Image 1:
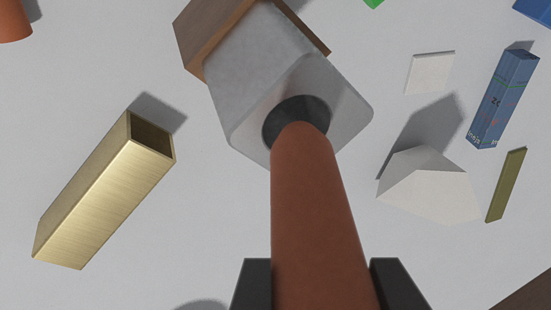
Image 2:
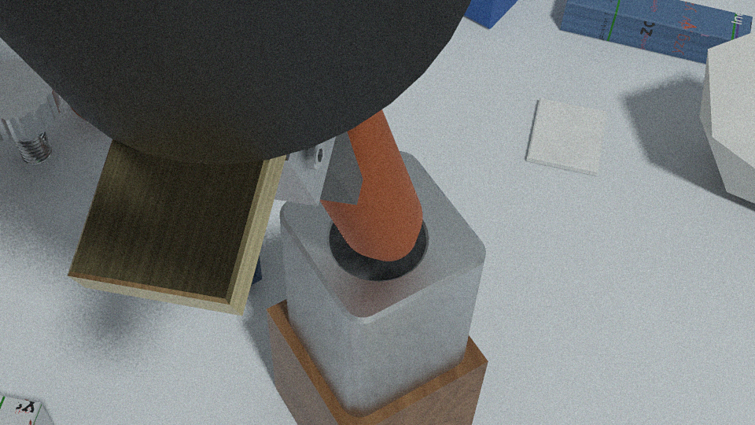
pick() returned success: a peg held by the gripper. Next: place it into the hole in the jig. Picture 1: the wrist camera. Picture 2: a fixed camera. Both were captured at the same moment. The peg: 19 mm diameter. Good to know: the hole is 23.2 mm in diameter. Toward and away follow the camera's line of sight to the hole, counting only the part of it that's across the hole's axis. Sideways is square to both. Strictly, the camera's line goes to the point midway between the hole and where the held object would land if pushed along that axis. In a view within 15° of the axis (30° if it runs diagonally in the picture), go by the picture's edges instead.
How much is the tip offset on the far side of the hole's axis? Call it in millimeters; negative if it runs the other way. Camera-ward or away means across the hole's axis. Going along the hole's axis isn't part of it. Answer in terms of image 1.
3
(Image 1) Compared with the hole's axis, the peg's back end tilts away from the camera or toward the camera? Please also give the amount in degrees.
Toward, 15.6°
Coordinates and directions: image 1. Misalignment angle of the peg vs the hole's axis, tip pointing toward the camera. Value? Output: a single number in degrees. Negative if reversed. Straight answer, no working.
-15.6
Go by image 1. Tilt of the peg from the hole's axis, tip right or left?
Right
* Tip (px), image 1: (299, 139)
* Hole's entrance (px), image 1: (297, 127)
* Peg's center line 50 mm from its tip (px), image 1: (314, 245)
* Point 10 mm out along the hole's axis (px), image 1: (308, 145)
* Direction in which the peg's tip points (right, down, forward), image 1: [-0.02, -0.49, 0.87]
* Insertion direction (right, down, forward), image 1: [-0.29, -0.59, 0.75]
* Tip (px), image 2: (390, 235)
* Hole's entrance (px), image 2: (377, 237)
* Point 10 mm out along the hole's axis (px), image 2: (379, 213)
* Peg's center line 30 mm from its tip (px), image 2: (364, 187)
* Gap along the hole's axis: 2 mm
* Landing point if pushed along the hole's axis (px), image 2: (389, 240)
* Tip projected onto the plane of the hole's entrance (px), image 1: (296, 135)
